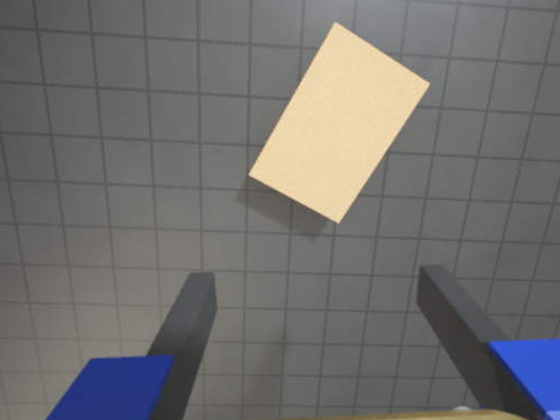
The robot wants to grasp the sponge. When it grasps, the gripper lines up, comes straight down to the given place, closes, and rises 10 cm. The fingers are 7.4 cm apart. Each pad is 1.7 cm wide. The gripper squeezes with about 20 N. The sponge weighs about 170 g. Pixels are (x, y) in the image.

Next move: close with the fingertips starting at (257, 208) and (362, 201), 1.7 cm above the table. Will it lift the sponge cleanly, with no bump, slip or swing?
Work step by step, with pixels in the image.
Way in: clear.
The fingers overlap it by 1.2 cm from their tips.
They meet a corner or a slope.
That's too steep for friction to hold.
Answer: No.
